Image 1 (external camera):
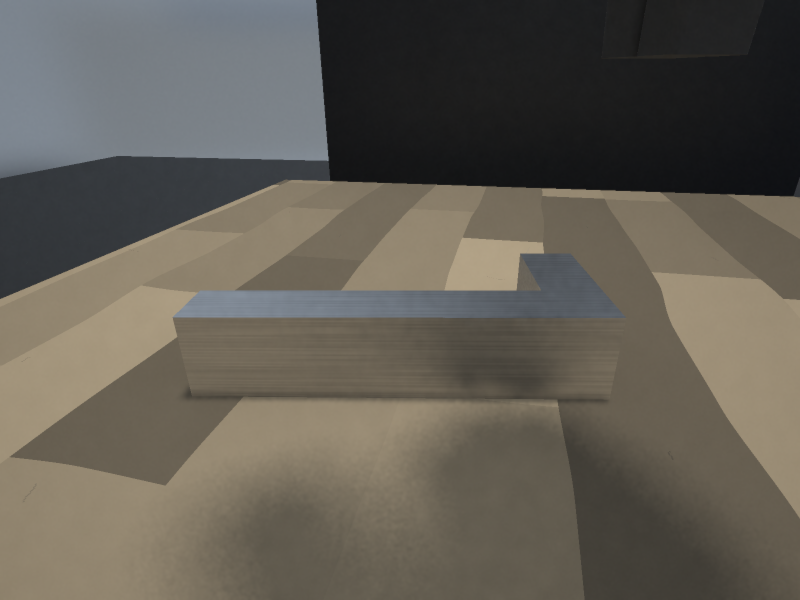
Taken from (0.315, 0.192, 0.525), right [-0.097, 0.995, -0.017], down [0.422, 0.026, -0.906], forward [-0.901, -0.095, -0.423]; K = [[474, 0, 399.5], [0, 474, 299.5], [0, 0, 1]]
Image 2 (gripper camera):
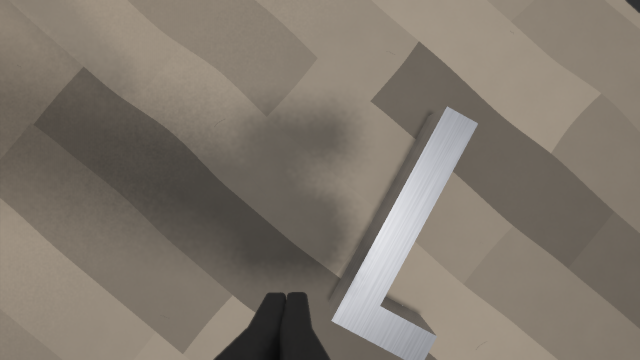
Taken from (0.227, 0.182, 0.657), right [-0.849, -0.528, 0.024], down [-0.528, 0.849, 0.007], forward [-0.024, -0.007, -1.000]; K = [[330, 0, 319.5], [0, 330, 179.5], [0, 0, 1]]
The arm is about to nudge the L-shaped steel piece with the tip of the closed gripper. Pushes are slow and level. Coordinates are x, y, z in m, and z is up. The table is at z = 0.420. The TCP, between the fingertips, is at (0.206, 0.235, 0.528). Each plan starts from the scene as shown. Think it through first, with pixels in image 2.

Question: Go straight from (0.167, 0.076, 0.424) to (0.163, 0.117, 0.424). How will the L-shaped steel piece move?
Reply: Center of mass: (397, 241)
Path: (462, 96) to (436, 148)
Looking along the push, its line passes 0.001 m right of the center of mass.
That leaves almost no lever to turn it.
Answer: It slides along with almost no turn.

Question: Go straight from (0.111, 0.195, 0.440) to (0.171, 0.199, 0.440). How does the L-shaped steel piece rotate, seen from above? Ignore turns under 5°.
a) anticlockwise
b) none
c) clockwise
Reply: Center of mass: (397, 241)
Path: (450, 287) to (370, 244)
Looking along the push, its line passes 0.010 m left of the center of mass.
Pushing on the left turns it clockwise.
Answer: c

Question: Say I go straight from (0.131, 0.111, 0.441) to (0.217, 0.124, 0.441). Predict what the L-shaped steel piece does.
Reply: Center of mass: (397, 241)
Path: (491, 163) to (372, 111)
Looking along the push, its line passes 0.073 m right of the center of mass.
Pushing on the right turns it counterclockwise.
Answer: It slides, and turns counterclockwise by about 35° (seen from above).

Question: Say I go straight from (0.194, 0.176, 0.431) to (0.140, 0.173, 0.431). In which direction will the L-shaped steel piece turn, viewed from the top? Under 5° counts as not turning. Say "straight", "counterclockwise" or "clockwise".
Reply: Center of mass: (397, 241)
Path: (357, 197) to (425, 233)
Looking along the push, its line passes 0.014 m left of the center of mass.
Pushing on the left turns it clockwise.
Answer: clockwise
